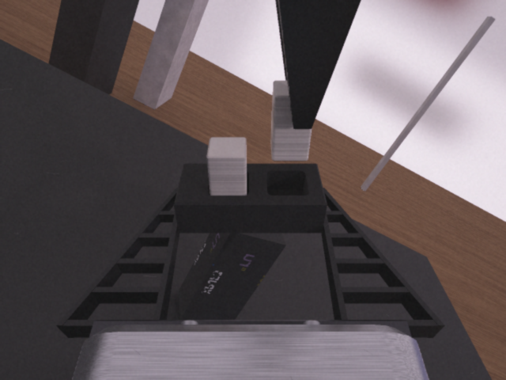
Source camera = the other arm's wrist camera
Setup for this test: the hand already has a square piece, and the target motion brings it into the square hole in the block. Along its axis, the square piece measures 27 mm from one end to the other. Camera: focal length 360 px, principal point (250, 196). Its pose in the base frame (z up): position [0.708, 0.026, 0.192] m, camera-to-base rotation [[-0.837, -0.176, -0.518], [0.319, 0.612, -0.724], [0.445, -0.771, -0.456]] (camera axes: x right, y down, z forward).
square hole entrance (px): (287, 182)
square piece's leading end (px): (288, 151)
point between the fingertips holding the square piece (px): (297, 112)
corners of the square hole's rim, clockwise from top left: (266, 170), (304, 170), (309, 195), (267, 195)
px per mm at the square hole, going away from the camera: 1.5
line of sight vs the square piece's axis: 56.9°
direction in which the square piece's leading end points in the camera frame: [0.00, 0.76, 0.65]
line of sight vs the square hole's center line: 52.3°
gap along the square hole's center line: 8.7 mm
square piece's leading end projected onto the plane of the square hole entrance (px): (287, 169)
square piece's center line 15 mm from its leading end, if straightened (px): (291, 118)

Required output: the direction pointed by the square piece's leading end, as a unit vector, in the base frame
[-0.47, 0.00, -0.88]

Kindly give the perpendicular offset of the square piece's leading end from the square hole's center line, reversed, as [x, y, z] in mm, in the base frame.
[3.2, 8.5, -1.7]

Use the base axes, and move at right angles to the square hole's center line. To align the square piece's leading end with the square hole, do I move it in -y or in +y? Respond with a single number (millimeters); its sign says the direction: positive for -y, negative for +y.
-8.5

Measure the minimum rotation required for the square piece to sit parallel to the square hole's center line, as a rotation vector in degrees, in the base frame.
[0, 0, 0]

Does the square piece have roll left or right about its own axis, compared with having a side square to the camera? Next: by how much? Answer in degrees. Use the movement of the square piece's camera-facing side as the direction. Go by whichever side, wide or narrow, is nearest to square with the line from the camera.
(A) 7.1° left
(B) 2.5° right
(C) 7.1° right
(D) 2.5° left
C

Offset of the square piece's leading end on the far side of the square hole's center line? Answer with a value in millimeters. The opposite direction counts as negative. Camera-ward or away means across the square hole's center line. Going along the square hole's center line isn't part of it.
9.3

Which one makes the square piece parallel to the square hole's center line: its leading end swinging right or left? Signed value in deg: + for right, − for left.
0.0

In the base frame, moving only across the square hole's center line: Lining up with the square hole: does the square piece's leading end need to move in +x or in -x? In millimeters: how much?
+x, 3.2 mm
